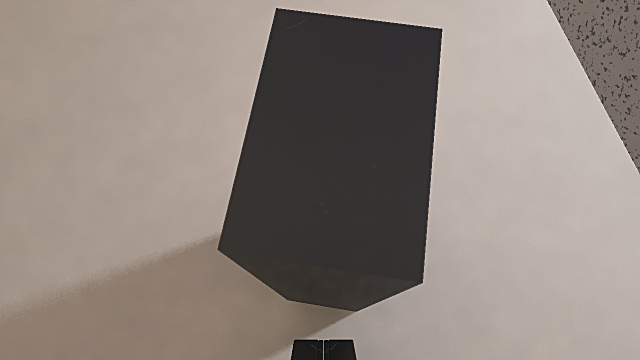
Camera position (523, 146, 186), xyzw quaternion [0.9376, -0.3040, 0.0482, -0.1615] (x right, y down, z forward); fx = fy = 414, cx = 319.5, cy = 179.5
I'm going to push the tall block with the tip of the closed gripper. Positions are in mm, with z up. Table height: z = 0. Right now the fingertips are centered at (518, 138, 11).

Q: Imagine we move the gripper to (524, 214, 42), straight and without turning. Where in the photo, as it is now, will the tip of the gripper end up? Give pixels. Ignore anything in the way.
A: (216, 167)

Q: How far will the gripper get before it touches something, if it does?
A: About 16 mm
